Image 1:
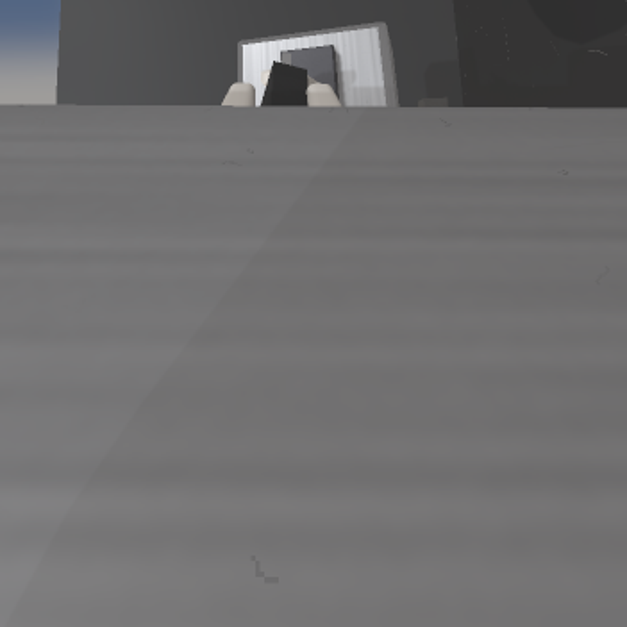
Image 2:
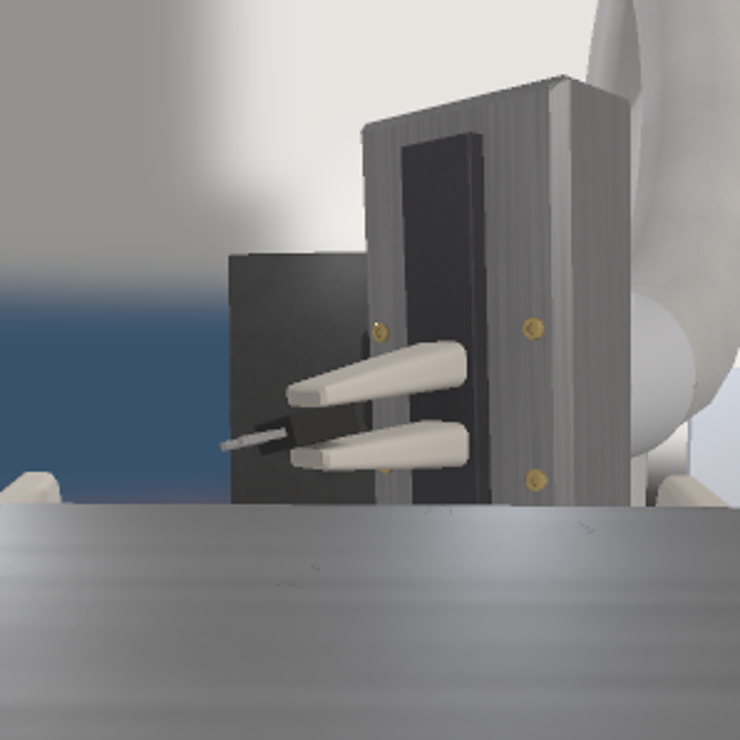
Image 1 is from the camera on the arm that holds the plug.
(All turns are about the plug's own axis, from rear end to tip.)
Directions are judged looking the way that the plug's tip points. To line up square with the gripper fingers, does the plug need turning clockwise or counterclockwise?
counterclockwise
